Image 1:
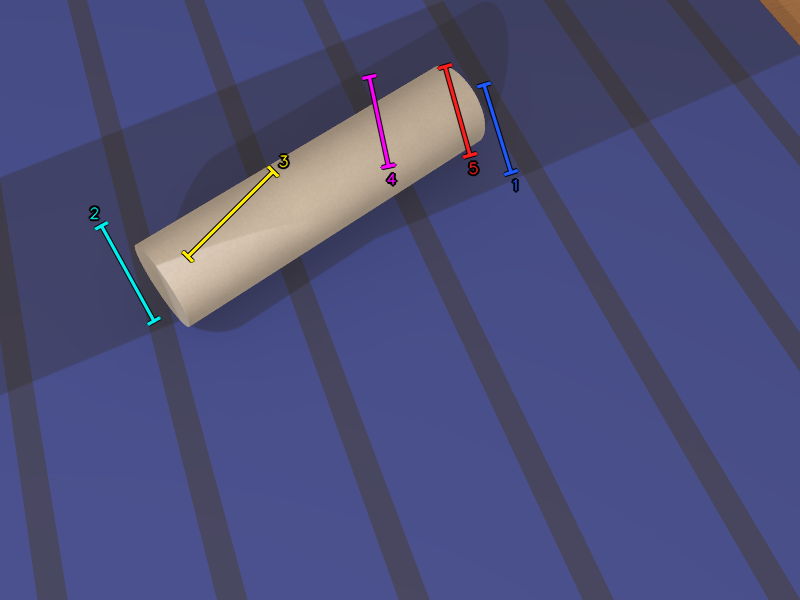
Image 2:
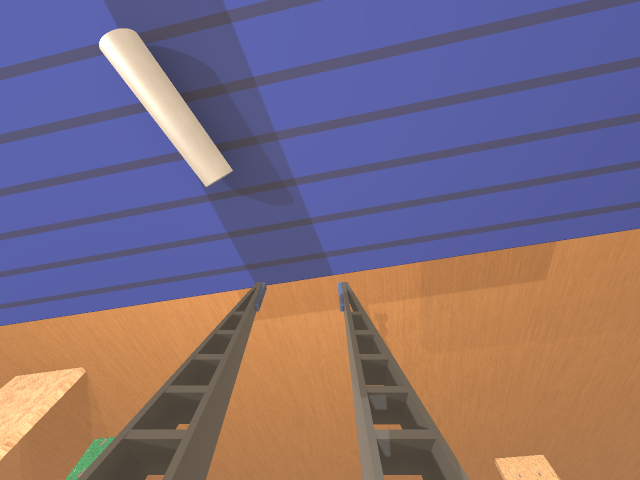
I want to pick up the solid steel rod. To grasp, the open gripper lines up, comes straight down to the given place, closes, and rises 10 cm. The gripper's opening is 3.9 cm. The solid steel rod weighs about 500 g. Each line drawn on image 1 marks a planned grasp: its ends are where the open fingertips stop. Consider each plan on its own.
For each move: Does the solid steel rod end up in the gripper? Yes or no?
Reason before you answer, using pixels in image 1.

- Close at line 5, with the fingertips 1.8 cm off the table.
Open fingertips: (445, 66) and (470, 155)
Way in: clear.
The fingers overlap it by 0.9 cm from their tips.
They meet a corner or a slope.
That's too steep for friction to hold.
Answer: No

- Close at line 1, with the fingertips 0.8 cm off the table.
Open fingertips: (483, 84) and (511, 172)
Way in: clear.
Between the pads: nothing. They close 0.3 cm to the side of it.
Answer: No
